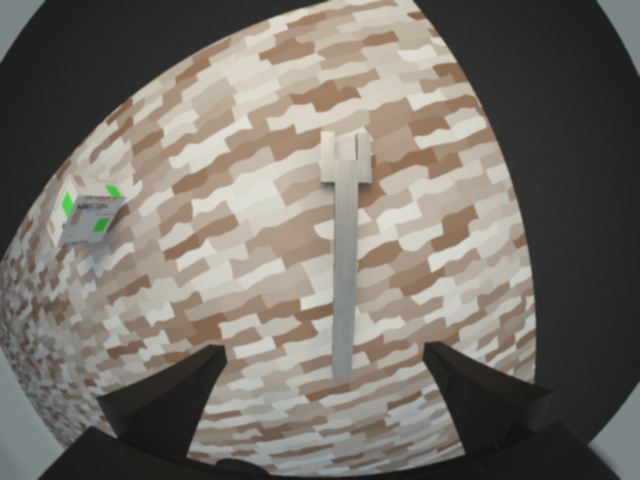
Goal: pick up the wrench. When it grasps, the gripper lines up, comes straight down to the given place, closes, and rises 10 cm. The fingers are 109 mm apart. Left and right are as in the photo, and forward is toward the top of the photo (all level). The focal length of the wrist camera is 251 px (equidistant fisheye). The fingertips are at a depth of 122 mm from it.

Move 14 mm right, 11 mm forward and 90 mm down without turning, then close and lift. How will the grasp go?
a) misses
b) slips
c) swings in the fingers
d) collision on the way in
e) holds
e

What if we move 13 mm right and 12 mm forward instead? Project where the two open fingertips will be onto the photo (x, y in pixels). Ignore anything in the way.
(246, 337) and (447, 329)

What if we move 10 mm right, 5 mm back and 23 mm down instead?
(253, 343) and (423, 338)

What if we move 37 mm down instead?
(244, 326) and (404, 324)

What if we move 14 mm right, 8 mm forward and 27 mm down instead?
(260, 322) and (429, 317)
